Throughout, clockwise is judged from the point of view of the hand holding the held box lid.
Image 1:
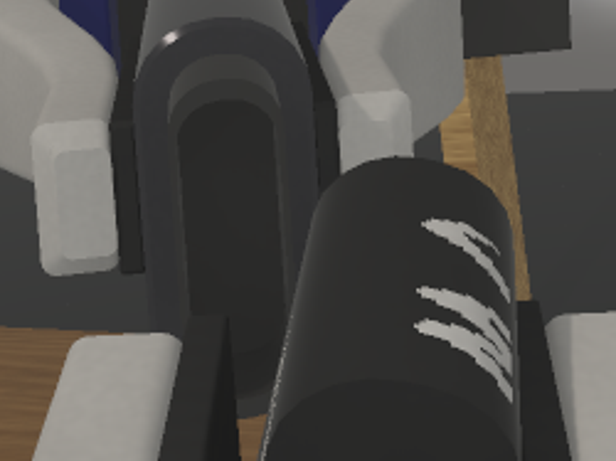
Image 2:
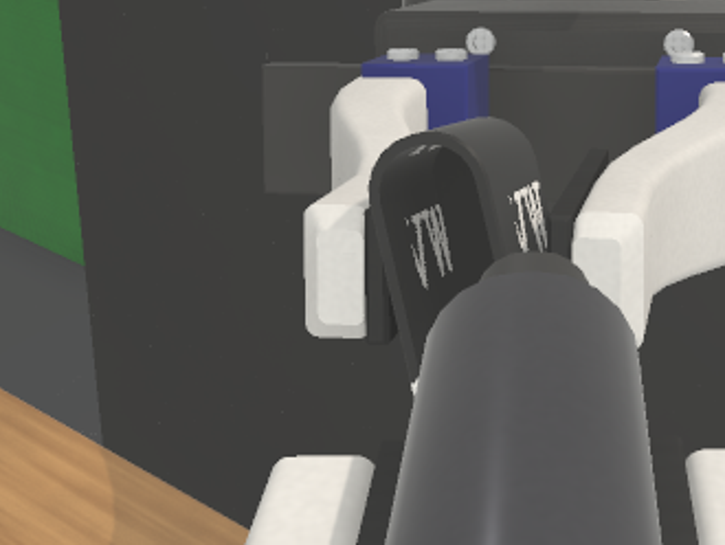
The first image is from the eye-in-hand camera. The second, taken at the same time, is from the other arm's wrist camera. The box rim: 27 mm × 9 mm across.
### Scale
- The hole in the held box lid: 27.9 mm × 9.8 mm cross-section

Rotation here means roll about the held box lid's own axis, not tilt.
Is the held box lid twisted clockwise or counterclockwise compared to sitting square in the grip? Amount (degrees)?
Clockwise, 14°
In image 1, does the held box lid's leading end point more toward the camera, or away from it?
Away
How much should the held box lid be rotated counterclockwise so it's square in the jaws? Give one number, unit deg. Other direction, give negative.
14
